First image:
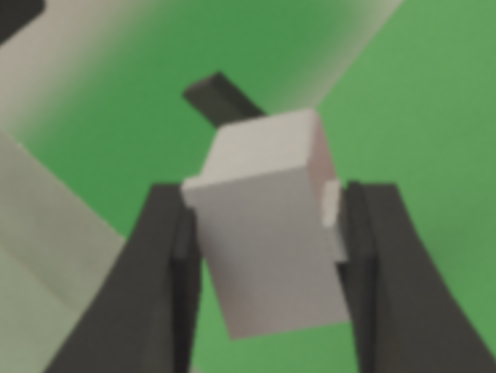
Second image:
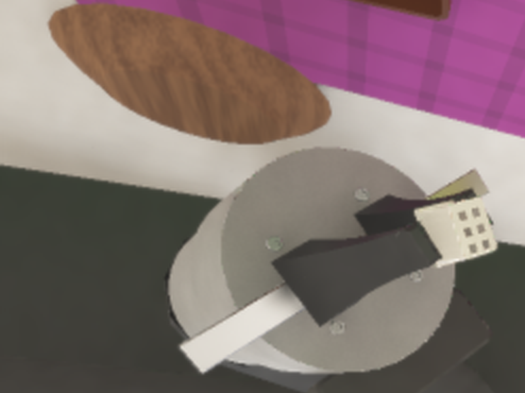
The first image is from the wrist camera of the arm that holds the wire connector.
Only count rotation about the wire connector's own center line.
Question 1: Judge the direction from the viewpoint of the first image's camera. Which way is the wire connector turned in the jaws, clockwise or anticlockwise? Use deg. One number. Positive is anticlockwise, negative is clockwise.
+15
